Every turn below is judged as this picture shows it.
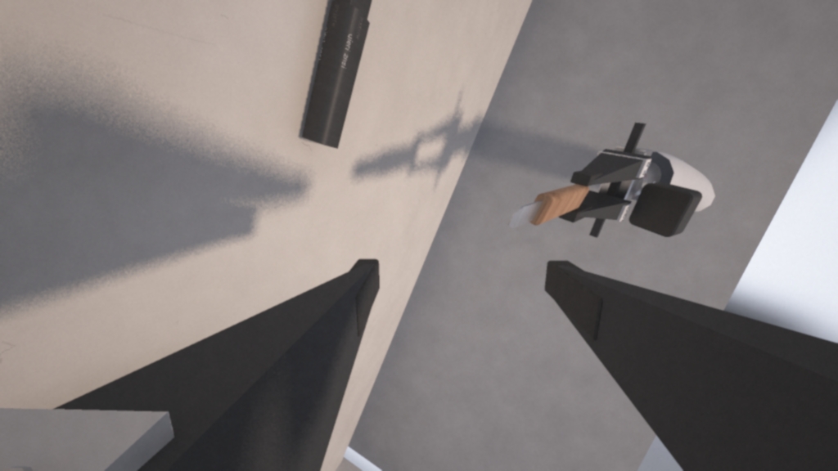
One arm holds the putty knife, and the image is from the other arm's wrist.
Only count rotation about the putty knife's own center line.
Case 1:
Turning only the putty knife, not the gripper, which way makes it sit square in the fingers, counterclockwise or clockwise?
Counterclockwise
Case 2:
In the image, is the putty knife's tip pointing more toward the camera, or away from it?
Toward
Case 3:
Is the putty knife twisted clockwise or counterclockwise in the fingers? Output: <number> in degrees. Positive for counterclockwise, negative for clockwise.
-11
